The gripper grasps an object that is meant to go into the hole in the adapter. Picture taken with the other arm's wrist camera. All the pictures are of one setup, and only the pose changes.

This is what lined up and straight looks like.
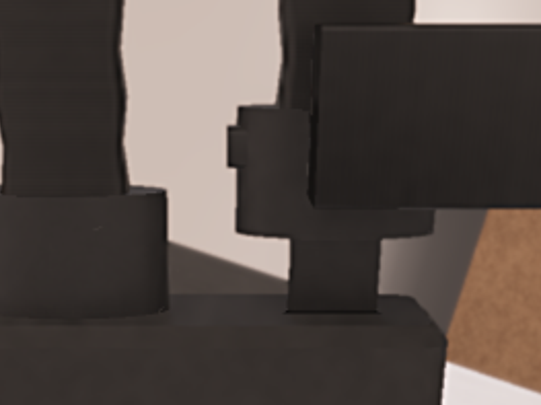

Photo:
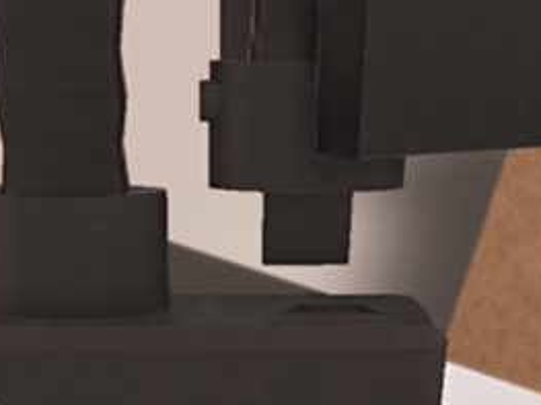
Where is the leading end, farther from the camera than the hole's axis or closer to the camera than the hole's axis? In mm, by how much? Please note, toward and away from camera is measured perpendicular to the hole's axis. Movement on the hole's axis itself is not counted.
3.5 mm farther
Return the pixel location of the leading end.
[303, 262]

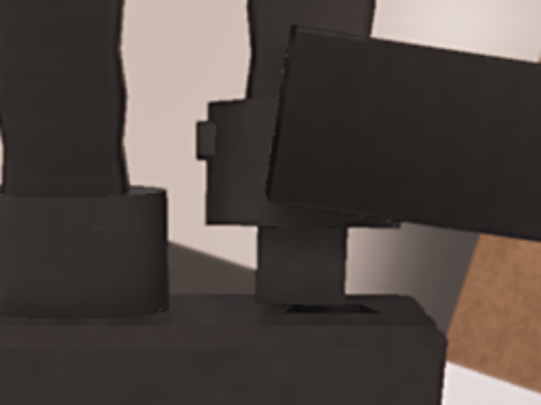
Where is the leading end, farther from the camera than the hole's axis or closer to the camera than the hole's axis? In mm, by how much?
0.1 mm farther
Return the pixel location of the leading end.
[299, 303]

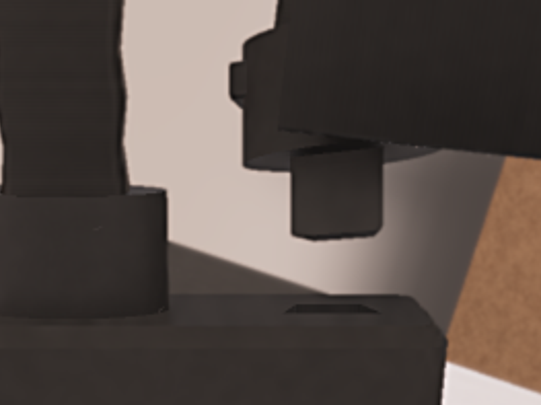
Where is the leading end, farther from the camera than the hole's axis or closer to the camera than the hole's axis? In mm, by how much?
4.4 mm closer
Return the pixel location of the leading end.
[339, 236]

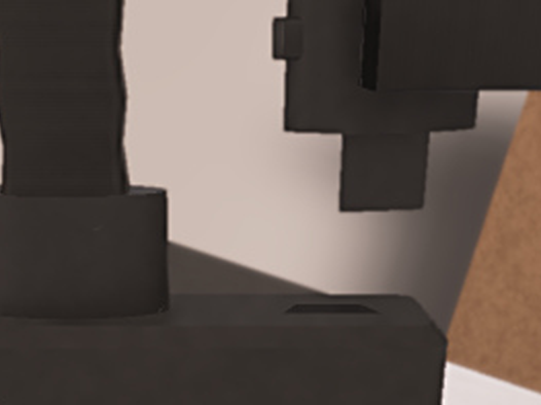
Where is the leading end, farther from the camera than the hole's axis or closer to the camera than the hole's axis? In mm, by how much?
3.5 mm farther
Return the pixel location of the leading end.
[375, 209]

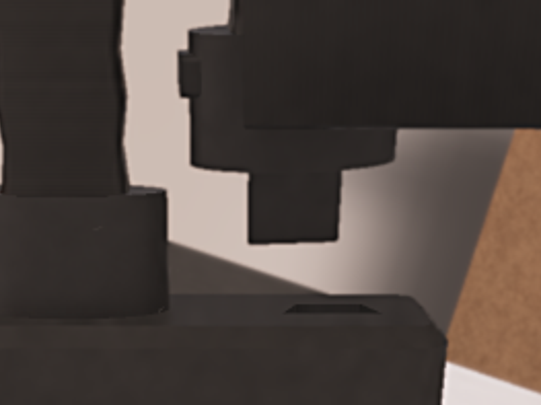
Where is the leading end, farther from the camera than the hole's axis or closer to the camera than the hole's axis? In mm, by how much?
0.8 mm closer
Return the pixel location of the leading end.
[290, 239]
